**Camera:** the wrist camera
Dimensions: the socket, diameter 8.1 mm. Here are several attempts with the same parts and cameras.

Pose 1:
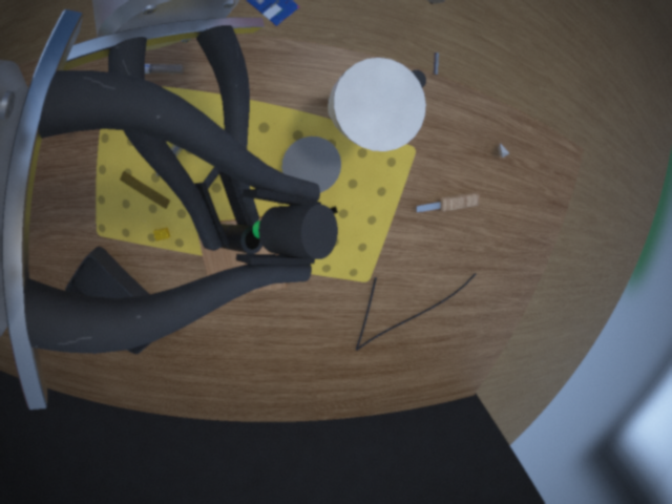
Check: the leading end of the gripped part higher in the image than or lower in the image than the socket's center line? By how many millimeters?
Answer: Higher, 5 mm
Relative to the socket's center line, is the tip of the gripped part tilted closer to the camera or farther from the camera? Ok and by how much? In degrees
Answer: 0 degrees
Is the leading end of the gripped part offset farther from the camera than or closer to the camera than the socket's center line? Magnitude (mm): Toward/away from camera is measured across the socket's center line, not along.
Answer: Farther, 1 mm
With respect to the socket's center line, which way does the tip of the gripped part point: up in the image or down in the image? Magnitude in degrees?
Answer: Down, 1 degree
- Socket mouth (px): (252, 240)

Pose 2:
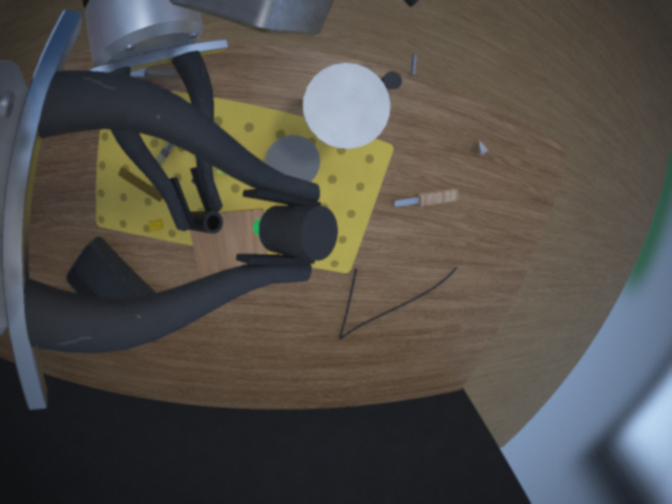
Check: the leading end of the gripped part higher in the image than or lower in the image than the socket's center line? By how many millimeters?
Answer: 0 mm
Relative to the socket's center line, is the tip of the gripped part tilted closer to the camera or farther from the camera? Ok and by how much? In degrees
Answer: 0 degrees
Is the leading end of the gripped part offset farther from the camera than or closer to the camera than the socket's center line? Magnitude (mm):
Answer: 0 mm
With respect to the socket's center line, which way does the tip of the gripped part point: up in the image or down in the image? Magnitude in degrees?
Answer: 0 degrees
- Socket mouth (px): (213, 222)

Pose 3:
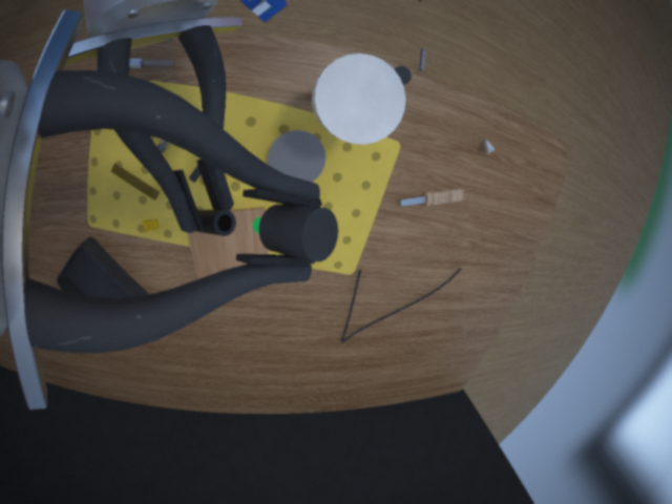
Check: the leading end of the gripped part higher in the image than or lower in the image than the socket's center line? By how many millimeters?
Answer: 0 mm
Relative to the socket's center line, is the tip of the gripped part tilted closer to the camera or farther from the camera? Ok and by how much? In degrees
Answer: 0 degrees
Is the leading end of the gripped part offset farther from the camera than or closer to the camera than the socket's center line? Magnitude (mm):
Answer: Farther, 5 mm
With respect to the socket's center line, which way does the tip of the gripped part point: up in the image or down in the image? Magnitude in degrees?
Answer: Up, 2 degrees
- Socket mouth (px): (225, 223)

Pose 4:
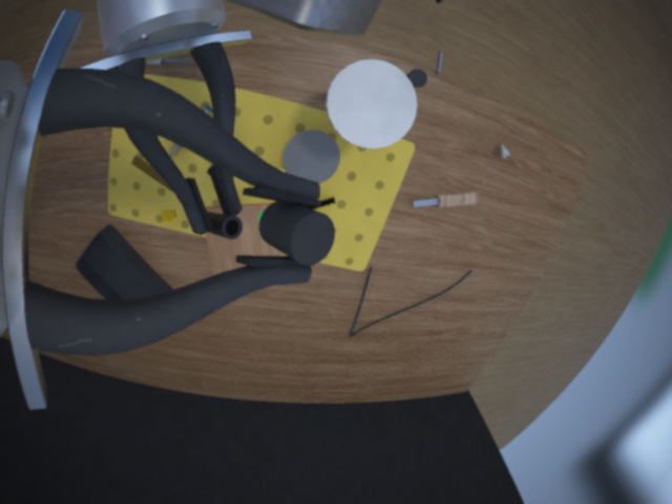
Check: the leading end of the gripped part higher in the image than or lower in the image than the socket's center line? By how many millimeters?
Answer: Higher, 8 mm
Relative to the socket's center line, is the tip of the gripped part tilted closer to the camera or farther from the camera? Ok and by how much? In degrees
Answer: Farther, 5 degrees
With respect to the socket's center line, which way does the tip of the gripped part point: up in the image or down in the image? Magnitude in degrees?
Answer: Up, 8 degrees
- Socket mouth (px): (232, 227)

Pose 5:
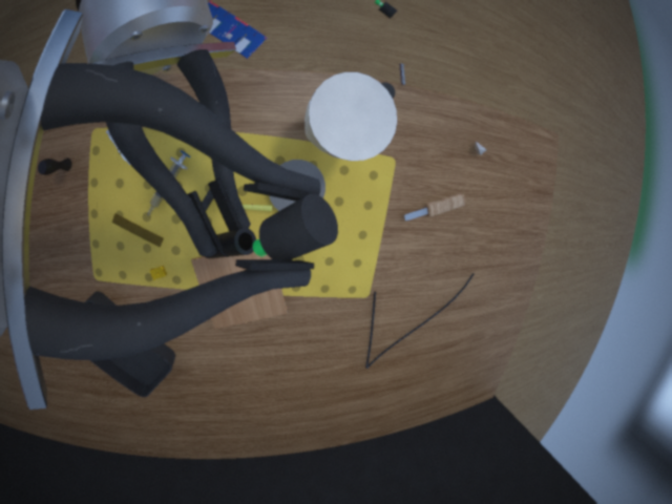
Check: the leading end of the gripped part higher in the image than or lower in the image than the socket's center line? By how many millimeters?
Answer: Lower, 4 mm
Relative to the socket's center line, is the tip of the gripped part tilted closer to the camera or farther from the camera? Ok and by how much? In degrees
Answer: Closer, 3 degrees
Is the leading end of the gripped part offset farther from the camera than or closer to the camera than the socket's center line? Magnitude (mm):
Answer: Closer, 1 mm
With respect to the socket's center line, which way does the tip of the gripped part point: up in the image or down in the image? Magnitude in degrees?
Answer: Down, 12 degrees
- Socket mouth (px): (245, 241)

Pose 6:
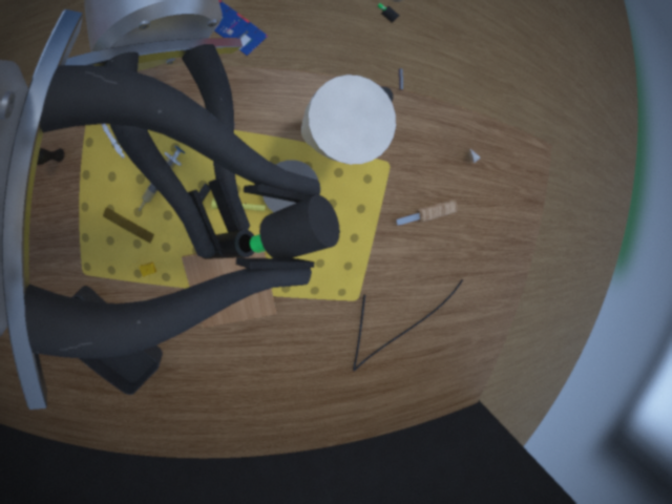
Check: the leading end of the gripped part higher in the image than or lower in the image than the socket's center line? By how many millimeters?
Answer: Lower, 1 mm
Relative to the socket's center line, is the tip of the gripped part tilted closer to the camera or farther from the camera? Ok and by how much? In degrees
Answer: Closer, 5 degrees
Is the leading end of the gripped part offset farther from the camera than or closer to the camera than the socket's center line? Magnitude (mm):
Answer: Closer, 1 mm
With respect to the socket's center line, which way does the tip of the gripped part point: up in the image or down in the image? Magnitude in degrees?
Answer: Down, 10 degrees
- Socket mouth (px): (246, 243)

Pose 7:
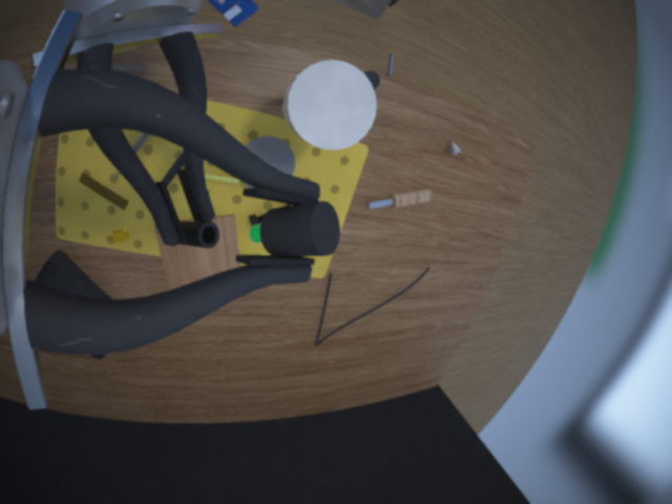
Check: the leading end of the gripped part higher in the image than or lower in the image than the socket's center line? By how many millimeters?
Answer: Higher, 2 mm
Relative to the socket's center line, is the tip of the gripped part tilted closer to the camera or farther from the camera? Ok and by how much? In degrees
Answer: 0 degrees
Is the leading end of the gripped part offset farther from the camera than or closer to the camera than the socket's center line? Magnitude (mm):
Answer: Farther, 6 mm
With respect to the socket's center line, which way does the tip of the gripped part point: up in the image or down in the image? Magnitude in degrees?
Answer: Down, 6 degrees
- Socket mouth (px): (209, 235)

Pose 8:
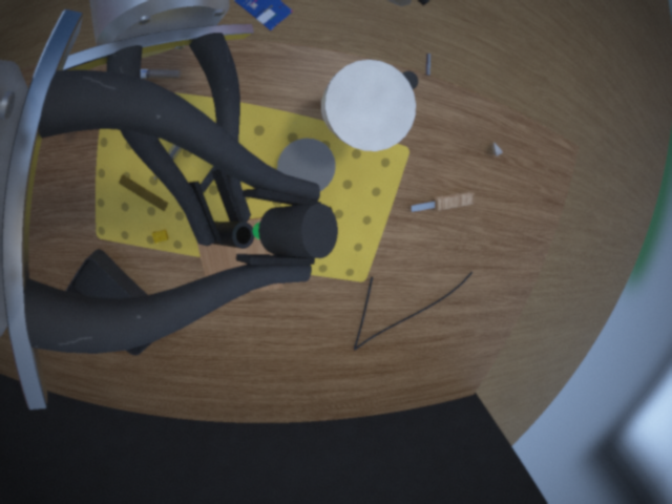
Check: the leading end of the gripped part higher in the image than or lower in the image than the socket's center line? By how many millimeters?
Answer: Higher, 2 mm
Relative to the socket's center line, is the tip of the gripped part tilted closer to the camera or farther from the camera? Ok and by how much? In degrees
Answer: 0 degrees
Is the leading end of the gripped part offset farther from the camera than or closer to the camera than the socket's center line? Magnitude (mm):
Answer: Farther, 1 mm
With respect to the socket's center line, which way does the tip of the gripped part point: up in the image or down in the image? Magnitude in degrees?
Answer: Down, 2 degrees
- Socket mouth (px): (243, 235)
